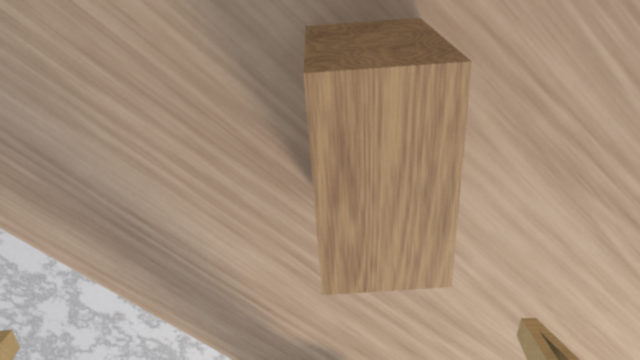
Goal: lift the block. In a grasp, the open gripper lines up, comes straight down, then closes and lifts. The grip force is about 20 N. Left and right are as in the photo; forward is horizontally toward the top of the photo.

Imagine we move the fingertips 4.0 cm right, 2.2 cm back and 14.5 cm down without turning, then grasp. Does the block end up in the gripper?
Yes
